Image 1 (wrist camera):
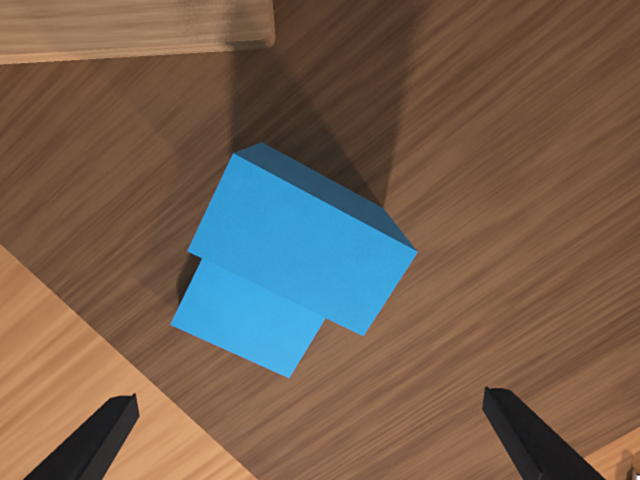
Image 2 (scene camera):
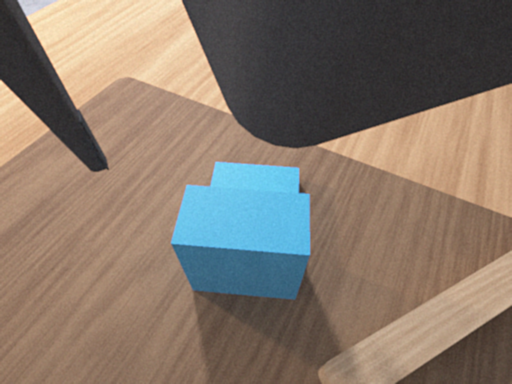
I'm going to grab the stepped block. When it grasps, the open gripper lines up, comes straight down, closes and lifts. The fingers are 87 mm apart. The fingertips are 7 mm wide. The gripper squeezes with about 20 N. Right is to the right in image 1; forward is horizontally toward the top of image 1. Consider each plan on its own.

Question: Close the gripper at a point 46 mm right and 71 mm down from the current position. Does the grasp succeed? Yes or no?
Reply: No

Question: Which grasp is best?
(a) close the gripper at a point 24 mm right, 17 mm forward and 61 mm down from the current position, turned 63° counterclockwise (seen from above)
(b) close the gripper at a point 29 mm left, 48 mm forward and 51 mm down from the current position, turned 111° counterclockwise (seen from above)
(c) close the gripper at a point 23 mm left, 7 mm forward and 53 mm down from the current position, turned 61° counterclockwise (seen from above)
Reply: (a)

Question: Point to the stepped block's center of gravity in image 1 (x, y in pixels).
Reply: (291, 246)

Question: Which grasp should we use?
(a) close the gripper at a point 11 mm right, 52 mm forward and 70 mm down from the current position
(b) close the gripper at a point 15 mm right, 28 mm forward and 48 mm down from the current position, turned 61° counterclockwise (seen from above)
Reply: (b)

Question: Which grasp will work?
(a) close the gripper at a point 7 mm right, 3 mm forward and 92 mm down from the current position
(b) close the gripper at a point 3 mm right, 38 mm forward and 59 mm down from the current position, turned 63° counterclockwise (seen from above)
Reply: (b)

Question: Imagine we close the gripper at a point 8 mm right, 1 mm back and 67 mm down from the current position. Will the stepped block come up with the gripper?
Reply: No.
